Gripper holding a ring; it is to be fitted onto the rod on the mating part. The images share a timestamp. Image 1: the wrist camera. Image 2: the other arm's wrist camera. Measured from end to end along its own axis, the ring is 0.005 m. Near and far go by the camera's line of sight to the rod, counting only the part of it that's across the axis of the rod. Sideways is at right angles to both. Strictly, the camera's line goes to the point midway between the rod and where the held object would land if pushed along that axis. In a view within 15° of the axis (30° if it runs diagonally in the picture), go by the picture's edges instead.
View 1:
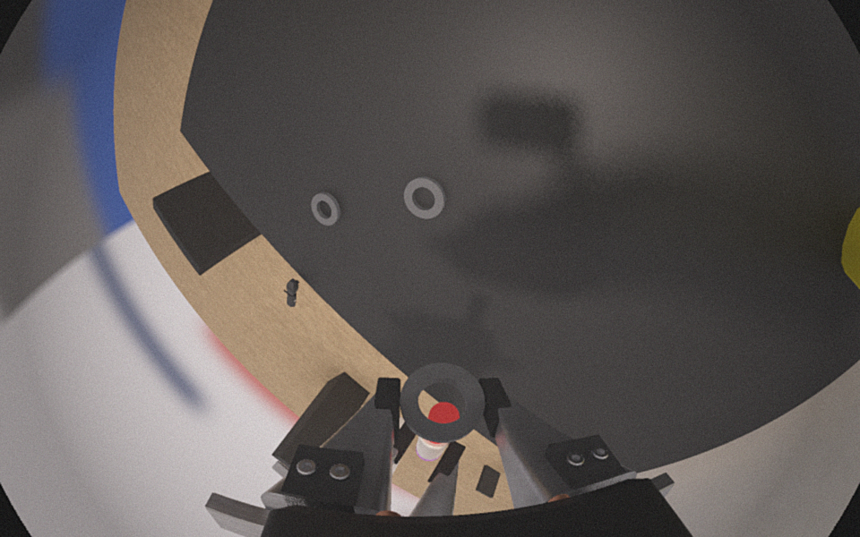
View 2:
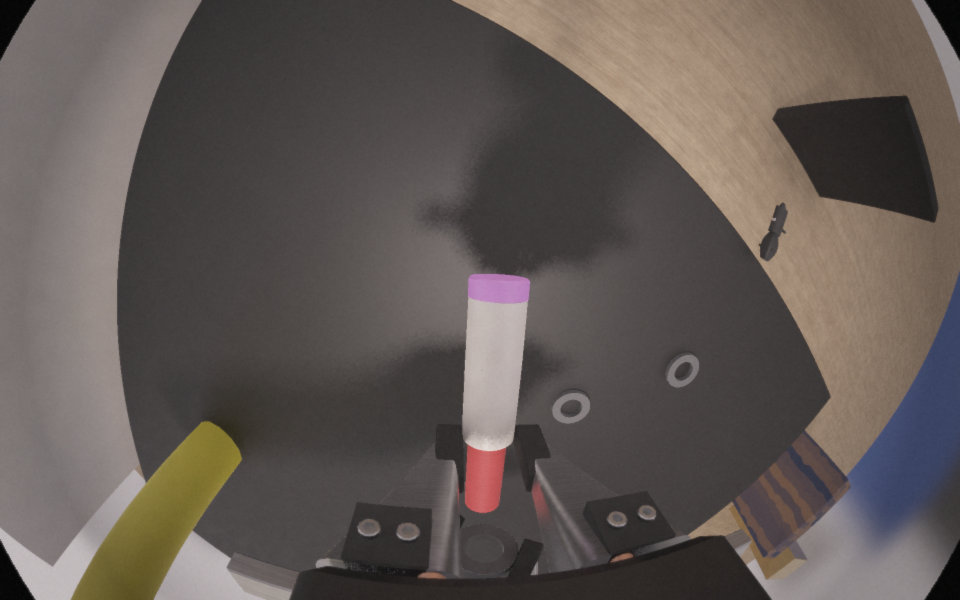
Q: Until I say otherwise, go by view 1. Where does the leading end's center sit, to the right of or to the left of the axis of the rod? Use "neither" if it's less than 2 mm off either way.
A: left

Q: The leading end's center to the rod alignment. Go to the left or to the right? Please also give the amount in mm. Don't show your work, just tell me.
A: right, 3.0 mm

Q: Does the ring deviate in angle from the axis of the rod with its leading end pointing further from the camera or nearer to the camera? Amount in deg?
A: 0°

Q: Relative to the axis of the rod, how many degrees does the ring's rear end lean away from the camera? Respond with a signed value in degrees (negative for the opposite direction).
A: 0

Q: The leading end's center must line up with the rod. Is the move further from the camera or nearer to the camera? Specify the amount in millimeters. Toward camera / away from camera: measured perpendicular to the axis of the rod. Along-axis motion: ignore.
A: further, 4.7 mm

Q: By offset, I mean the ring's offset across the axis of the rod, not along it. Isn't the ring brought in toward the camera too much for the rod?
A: Yes

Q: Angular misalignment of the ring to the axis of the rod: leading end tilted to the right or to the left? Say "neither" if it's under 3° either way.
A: neither
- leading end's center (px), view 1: [441, 403]
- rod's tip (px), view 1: [444, 416]
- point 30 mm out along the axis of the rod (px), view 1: [453, 395]
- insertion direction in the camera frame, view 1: [-0.08, 0.70, 0.71]
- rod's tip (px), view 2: [482, 500]
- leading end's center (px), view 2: [484, 547]
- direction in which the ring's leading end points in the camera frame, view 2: [0.06, -0.98, -0.18]
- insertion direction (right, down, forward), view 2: [0.06, -0.98, -0.18]
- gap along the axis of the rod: 28.6 mm
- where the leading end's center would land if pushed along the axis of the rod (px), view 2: [488, 508]
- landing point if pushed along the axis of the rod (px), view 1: [434, 422]

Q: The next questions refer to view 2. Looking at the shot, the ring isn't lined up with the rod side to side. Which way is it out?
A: Right

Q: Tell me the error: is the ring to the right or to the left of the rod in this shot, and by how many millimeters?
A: To the right, 3.0 millimeters

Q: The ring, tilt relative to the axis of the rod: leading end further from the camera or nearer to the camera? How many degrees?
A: 0°
